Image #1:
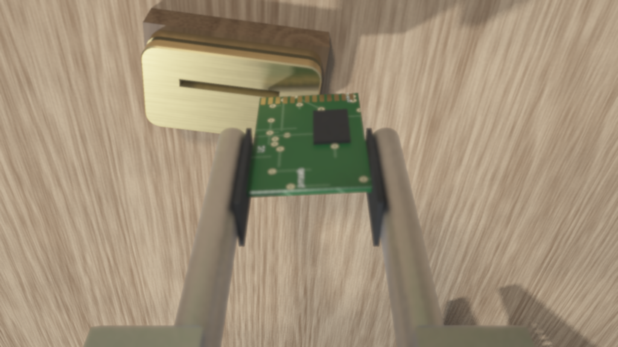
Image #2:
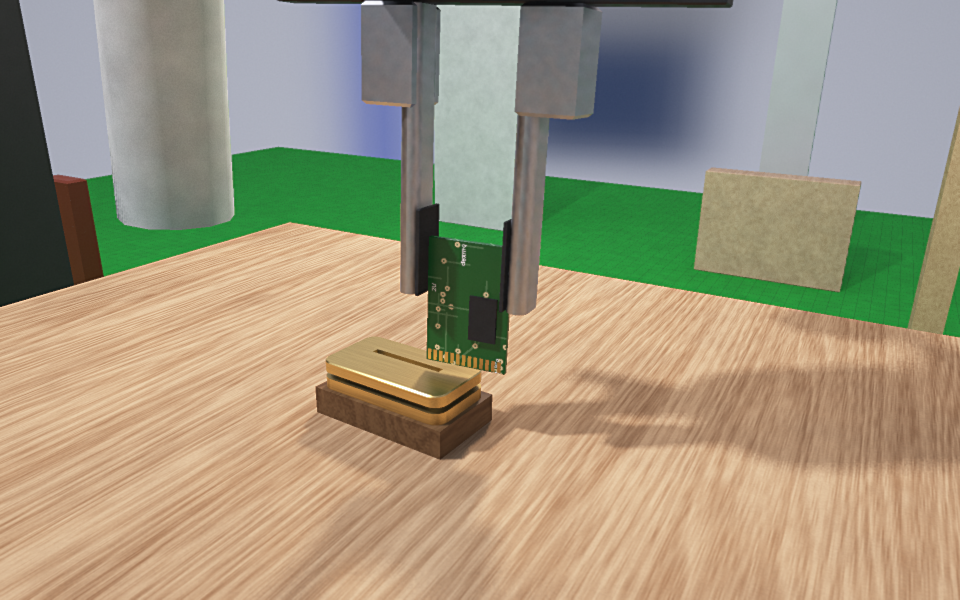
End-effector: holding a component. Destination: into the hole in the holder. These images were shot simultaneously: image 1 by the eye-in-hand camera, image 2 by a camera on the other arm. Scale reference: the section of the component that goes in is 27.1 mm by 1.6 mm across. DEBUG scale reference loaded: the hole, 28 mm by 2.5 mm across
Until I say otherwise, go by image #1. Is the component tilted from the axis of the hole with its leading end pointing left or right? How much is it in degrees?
0.4° left
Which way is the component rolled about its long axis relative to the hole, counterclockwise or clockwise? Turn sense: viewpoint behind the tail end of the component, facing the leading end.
Counterclockwise
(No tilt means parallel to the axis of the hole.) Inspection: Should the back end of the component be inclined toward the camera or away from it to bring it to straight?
The back end should be inclined 2.5° away from the camera.
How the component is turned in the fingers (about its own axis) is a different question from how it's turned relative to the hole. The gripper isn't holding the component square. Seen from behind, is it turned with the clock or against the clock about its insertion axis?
It's turned against the clock.
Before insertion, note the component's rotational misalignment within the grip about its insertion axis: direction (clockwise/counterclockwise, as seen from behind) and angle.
Counterclockwise, 3.4°
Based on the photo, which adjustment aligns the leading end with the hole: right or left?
Left
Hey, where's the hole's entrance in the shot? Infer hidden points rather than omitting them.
(229, 89)
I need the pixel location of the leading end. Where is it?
(309, 97)
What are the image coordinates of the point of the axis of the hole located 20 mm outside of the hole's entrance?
(219, 131)
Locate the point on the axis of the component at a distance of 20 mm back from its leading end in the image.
(309, 138)
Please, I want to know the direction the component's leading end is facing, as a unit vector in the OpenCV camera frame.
[0.00, -0.62, 0.79]
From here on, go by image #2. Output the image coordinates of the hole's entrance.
(407, 360)
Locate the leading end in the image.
(465, 366)
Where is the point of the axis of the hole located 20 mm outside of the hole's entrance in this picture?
(405, 304)
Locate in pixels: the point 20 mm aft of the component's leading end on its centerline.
(467, 307)
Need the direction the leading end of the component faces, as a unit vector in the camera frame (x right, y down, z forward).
[-0.04, 0.95, 0.31]
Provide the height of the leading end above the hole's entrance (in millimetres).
2.8
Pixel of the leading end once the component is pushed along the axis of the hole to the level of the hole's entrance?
(465, 374)
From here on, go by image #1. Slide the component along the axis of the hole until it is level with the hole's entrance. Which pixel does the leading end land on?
(309, 91)
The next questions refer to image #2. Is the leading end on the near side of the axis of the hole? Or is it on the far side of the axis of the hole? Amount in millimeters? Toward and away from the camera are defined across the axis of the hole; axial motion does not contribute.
11.4 mm to the near side
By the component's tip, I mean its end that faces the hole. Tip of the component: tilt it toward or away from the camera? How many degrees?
Away, 1.7°
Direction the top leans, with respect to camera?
Away from the camera.
